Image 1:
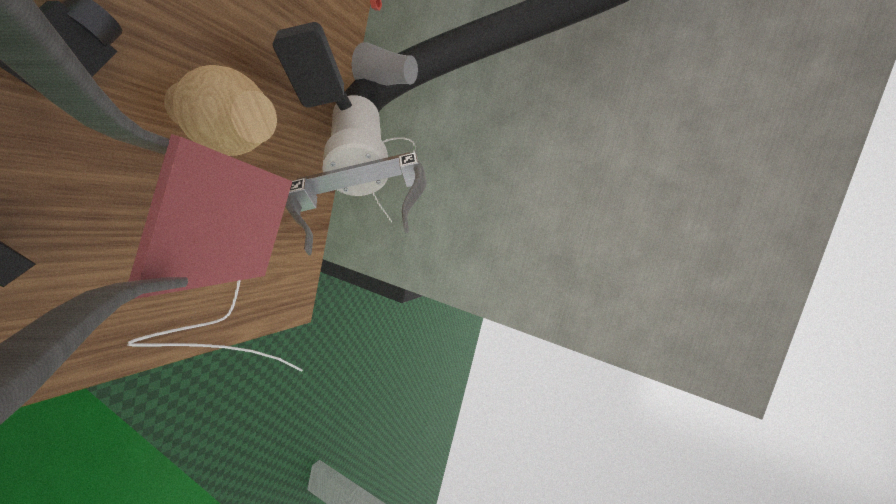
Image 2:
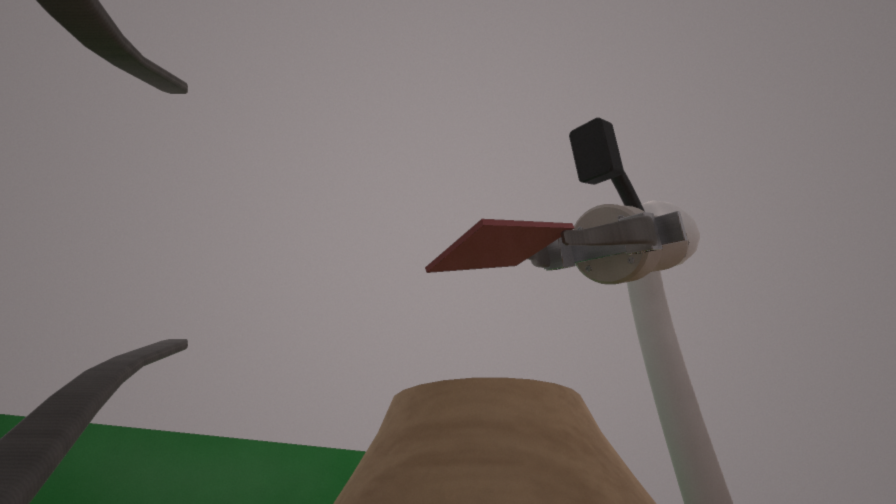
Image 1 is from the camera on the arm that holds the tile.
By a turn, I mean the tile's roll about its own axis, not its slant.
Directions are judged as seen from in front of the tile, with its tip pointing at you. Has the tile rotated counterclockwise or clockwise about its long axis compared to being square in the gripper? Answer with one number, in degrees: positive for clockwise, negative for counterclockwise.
-16

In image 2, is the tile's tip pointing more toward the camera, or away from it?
toward

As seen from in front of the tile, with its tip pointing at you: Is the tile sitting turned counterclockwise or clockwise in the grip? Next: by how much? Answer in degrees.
counterclockwise, 16 degrees
